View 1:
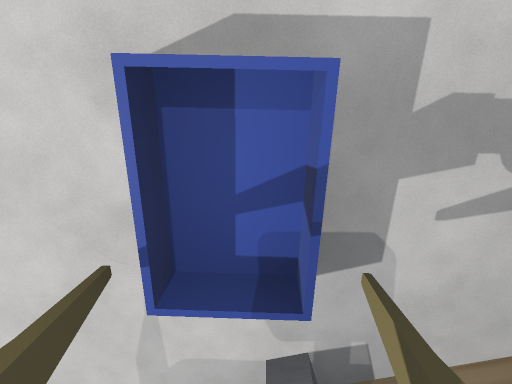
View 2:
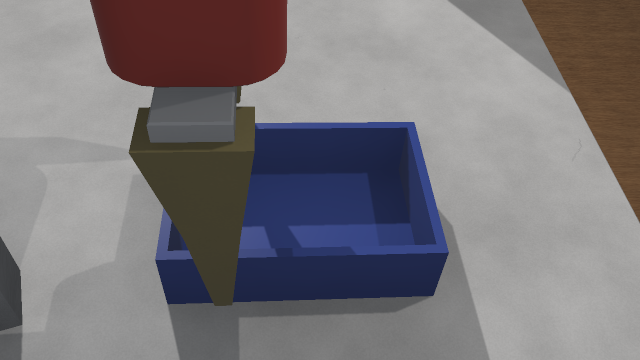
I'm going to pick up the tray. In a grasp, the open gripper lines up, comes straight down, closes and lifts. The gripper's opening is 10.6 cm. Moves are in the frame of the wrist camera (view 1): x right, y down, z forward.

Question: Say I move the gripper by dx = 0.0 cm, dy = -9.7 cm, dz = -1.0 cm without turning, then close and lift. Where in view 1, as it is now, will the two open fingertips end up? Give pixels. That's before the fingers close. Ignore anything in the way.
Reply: (99, 28) and (372, 32)

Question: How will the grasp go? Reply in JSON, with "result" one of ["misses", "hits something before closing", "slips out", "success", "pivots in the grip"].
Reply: {"result": "misses"}
